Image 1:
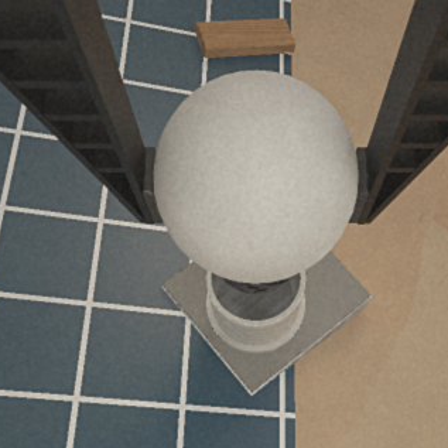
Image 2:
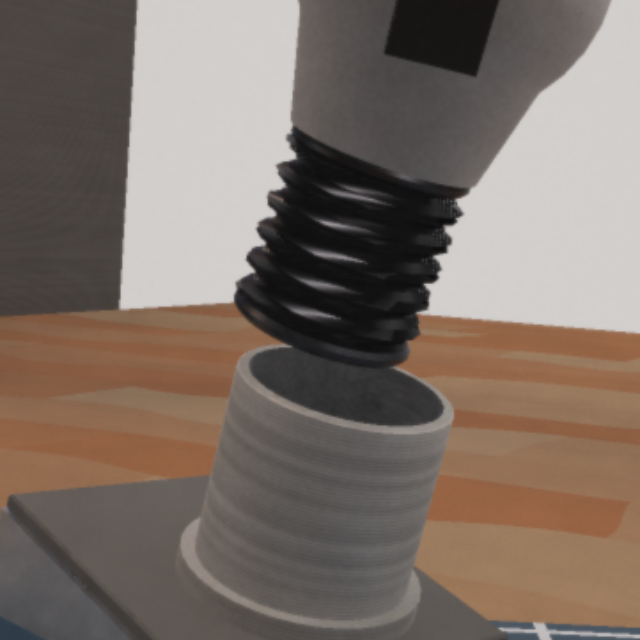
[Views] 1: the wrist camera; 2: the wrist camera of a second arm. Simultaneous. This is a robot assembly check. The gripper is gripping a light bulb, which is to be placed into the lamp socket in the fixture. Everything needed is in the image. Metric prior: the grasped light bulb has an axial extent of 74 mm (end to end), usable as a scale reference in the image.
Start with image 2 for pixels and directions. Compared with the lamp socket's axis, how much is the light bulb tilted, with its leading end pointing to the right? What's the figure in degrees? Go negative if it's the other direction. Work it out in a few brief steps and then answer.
Leading end at (320, 330)
30 mm back along its center line: (394, 122)
If it were straight, that would be at (372, 116)
The difference has a component of 22.0 px to the right
At about 7.62 px/mm, that's 22.0 / 7.62 = 2.9 mm
Its rear end leans asin(2.9 / 30) = 6° that way, so its leading end points to the left
Answer: -6
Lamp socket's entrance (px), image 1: (255, 277)
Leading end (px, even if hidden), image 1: (255, 252)
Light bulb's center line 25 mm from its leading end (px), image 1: (255, 225)
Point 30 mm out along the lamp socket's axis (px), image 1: (255, 238)
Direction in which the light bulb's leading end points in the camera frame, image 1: [0.00, 0.12, 0.99]
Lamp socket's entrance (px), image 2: (346, 384)
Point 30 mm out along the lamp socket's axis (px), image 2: (399, 175)
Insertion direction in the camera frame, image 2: [-0.24, 0.95, 0.20]
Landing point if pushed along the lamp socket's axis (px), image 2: (308, 376)
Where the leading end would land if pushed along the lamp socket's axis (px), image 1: (255, 260)
